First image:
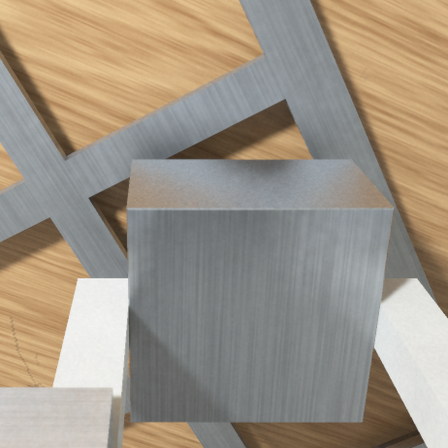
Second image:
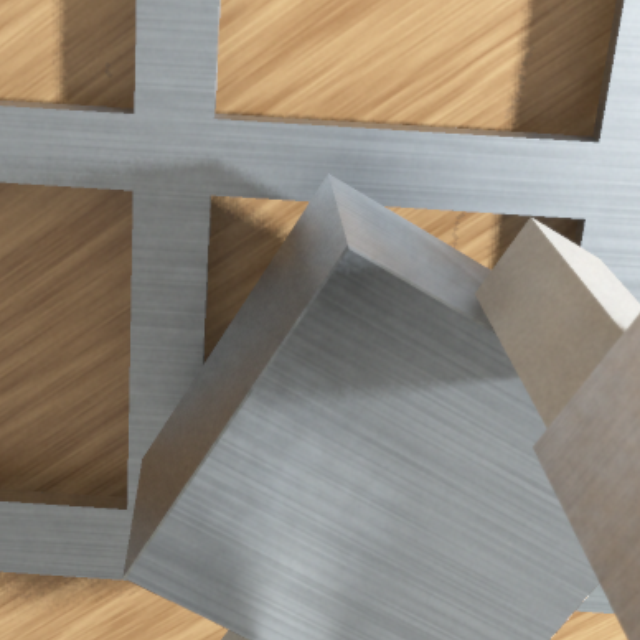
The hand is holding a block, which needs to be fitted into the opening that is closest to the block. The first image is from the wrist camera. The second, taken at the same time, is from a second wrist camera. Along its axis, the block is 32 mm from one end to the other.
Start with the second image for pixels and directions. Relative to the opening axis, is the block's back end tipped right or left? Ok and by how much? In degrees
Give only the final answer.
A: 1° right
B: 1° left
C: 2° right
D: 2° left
C
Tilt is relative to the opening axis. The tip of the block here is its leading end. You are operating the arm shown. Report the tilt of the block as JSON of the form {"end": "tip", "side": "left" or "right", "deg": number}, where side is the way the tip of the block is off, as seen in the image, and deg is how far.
{"end": "tip", "side": "left", "deg": 2}
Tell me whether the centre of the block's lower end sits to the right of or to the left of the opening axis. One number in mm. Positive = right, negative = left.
-0.5
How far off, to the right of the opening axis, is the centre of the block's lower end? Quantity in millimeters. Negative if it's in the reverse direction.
-0.5
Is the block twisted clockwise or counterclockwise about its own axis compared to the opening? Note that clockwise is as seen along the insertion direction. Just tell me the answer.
clockwise
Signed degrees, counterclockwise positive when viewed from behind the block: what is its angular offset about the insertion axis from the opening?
-28
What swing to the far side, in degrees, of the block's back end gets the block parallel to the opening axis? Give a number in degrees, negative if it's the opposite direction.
-1
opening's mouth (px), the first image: [231, 236]
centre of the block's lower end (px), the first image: [236, 257]
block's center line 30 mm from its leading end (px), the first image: [252, 317]
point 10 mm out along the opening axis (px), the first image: [235, 253]
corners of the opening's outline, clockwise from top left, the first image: [88, 197], [285, 98], [365, 272], [185, 352]
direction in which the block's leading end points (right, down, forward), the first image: [0.00, -0.37, 0.93]
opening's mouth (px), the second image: [378, 375]
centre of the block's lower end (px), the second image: [380, 405]
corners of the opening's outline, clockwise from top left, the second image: [210, 195], [585, 219], [529, 537], [196, 514]
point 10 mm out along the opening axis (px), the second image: [383, 403]
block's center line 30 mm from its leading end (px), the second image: [407, 509]
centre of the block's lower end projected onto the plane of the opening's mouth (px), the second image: [375, 374]
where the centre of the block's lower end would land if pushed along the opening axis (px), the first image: [231, 238]
